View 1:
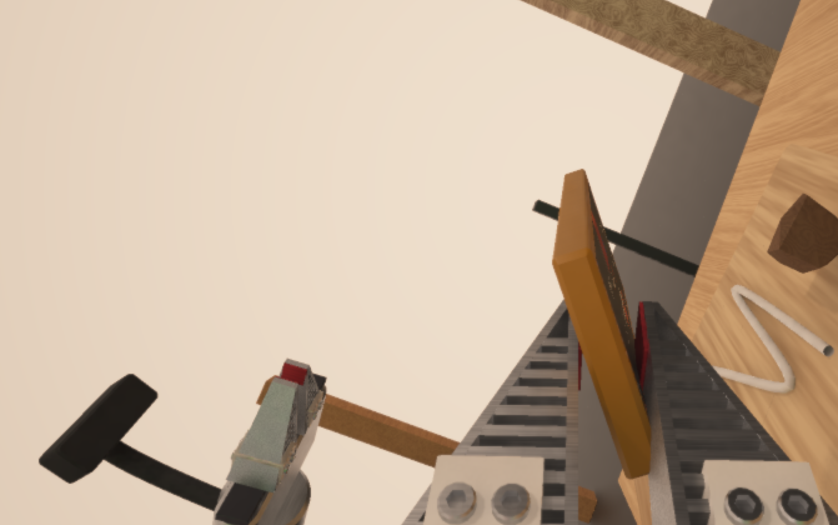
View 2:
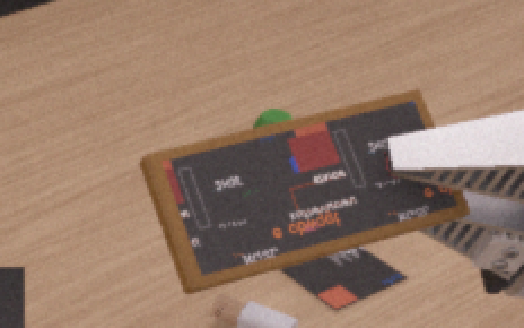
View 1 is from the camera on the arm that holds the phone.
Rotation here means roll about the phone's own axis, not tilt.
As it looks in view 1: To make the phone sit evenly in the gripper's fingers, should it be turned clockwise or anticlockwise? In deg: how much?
20° clockwise
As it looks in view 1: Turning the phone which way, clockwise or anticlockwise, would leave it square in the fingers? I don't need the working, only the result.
Clockwise
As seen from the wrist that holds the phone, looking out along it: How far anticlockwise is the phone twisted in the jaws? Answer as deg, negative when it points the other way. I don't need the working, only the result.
20
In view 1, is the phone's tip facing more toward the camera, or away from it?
Away
